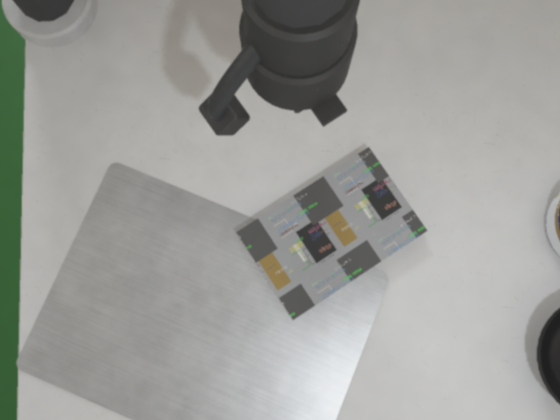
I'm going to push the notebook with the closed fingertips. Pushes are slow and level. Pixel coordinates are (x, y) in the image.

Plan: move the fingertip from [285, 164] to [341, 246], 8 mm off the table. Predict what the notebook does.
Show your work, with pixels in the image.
In the image, it goes mostly down.
The center of mass is at [331, 232].
The push's line passes through the center of mass.
Pushing down, through the center of mass, slides it with almost no turn.
Answer: It slides along with almost no turn.
